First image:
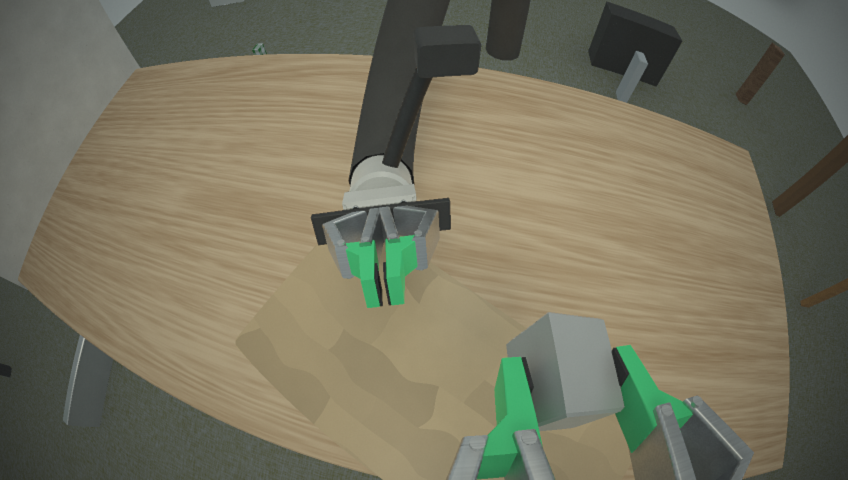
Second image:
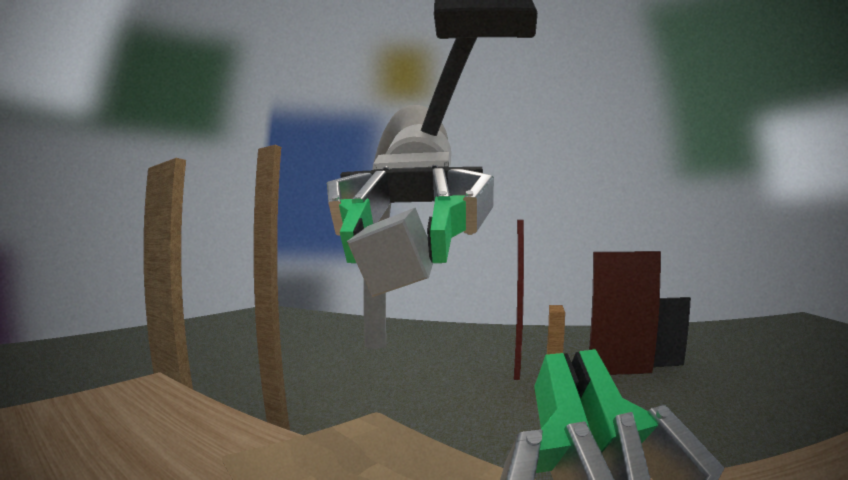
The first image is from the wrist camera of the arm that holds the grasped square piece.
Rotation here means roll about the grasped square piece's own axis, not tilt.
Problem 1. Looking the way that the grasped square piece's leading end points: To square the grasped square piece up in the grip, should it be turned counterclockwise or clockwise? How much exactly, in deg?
20 degrees counterclockwise
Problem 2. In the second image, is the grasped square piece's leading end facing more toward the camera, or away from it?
toward
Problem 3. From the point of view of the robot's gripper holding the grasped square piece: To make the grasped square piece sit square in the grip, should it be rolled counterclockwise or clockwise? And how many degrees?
20 degrees counterclockwise
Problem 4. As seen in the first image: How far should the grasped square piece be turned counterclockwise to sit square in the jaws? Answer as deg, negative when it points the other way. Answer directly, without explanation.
20
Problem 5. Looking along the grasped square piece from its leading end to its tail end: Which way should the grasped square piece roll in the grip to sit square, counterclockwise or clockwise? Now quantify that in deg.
20 degrees clockwise
